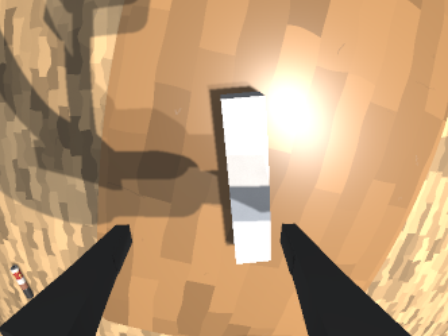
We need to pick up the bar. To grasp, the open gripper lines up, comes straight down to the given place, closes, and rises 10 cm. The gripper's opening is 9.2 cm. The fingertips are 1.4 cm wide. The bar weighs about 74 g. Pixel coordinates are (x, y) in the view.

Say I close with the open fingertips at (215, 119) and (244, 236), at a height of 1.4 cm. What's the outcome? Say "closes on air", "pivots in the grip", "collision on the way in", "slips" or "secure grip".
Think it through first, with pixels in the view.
Way in: a finger hits the bar at (254, 242).
Answer: collision on the way in
